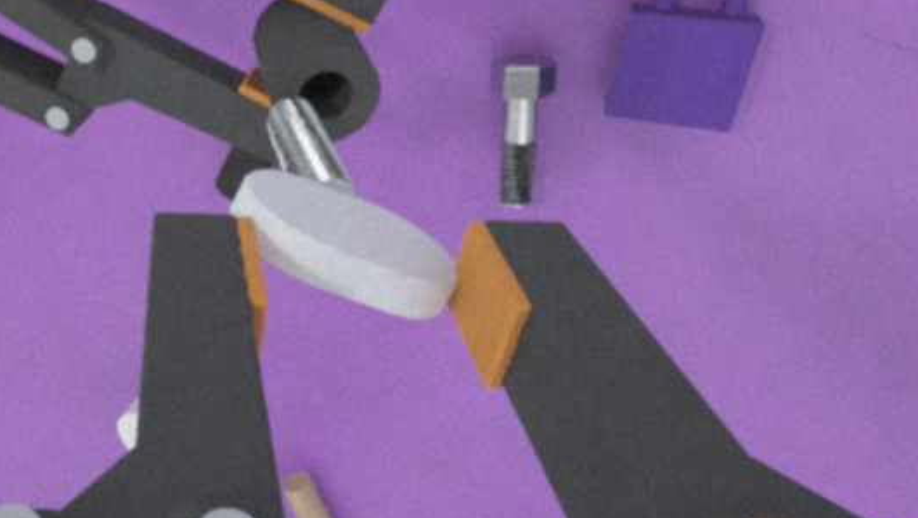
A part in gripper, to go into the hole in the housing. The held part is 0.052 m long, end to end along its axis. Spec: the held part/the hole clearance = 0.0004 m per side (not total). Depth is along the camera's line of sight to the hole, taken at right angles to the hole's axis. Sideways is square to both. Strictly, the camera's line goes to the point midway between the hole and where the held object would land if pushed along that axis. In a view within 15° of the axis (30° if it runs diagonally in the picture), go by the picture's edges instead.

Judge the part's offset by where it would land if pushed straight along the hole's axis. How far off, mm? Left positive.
6 mm
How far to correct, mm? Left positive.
-6 mm
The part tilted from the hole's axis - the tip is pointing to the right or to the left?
Left
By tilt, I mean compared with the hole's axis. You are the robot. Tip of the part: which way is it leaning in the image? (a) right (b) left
b
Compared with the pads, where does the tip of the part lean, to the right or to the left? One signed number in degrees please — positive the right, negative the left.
1
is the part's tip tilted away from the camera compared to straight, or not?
yes
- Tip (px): (290, 119)
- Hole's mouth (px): (325, 95)
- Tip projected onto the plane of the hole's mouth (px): (289, 115)
